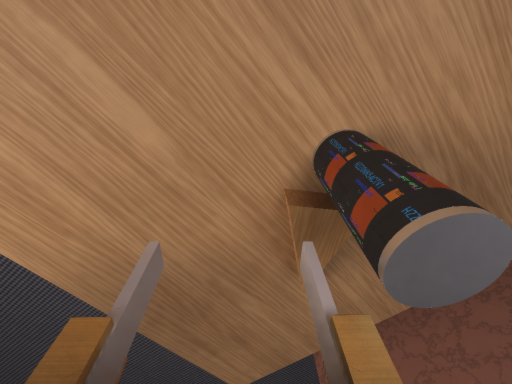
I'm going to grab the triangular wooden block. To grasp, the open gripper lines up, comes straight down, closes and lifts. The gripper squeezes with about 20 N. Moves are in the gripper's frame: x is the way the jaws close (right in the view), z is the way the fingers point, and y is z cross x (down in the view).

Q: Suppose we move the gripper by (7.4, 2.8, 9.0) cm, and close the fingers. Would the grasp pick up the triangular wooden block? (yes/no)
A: yes
